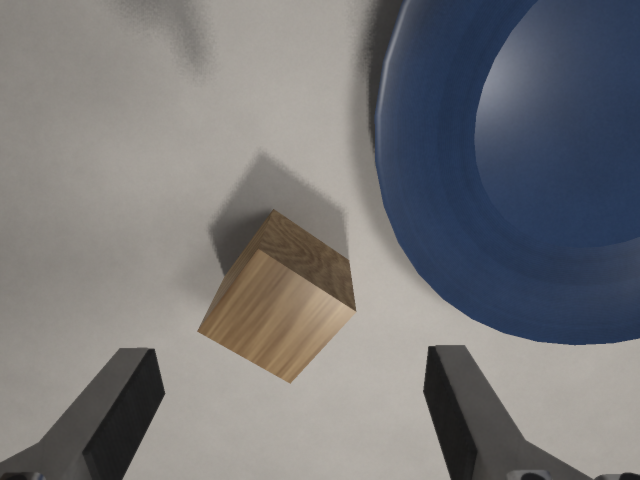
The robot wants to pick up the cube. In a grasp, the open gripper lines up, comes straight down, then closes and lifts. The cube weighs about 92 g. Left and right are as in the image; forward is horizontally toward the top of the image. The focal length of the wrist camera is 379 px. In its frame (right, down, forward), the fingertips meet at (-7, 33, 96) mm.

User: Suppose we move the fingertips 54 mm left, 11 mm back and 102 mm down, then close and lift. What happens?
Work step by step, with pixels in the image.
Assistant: Open fingertips: (138, 246) and (268, 244)
Their height above the table: 23 mm
Way in: a finger hits the cube at (258, 257).
Answer: A finger hits the cube on the way in.

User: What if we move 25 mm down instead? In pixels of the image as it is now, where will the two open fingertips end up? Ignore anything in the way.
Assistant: (193, 314) and (406, 312)

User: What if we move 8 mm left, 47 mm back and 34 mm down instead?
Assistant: (195, 404) and (369, 402)

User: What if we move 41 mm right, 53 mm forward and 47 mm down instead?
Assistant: (323, 132) and (539, 128)

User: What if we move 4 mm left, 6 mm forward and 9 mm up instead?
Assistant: (121, 378) and (417, 375)

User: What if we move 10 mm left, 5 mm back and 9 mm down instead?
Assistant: (140, 361) and (378, 359)

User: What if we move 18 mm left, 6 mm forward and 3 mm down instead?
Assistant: (91, 344) and (353, 341)

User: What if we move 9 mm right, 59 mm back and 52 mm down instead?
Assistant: (249, 392) and (401, 391)

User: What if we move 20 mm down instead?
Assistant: (187, 323) and (408, 321)
